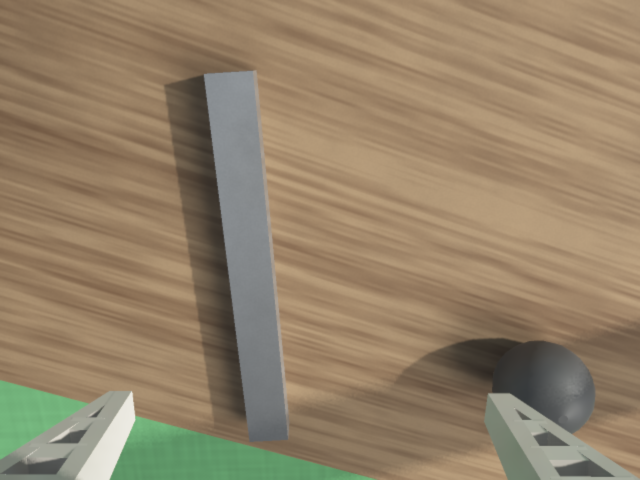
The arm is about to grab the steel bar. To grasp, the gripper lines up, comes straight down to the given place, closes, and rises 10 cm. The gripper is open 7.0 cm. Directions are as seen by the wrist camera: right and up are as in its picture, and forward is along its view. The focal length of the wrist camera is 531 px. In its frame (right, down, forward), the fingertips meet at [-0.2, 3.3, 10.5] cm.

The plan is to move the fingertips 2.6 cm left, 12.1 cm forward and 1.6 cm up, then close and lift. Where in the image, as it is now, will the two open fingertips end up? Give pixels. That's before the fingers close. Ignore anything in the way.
[172, 279] and [336, 281]

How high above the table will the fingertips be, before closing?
0.9 cm

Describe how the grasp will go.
It's held firmly, and lifts cleanly.
